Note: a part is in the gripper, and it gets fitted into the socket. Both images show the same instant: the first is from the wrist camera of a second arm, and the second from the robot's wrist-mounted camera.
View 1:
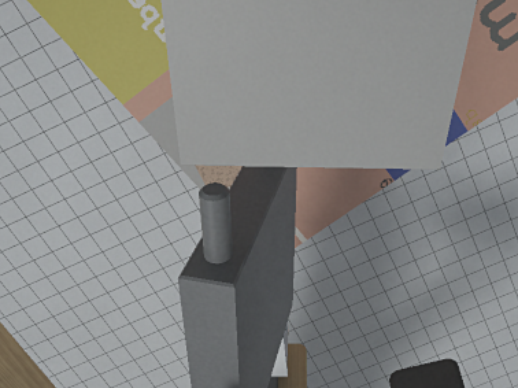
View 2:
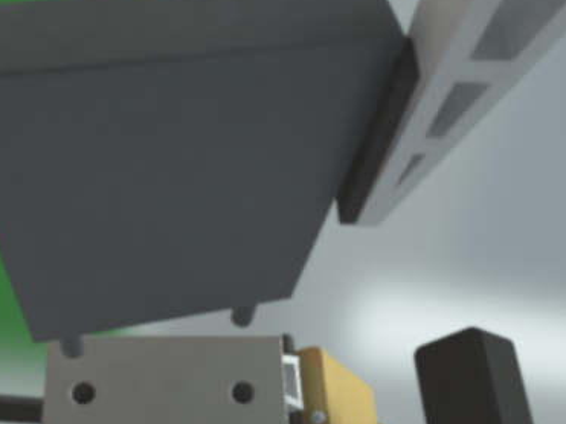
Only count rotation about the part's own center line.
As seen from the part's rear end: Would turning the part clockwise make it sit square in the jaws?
Yes

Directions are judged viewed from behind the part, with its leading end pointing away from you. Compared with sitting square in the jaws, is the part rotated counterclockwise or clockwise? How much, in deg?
12.1° counterclockwise
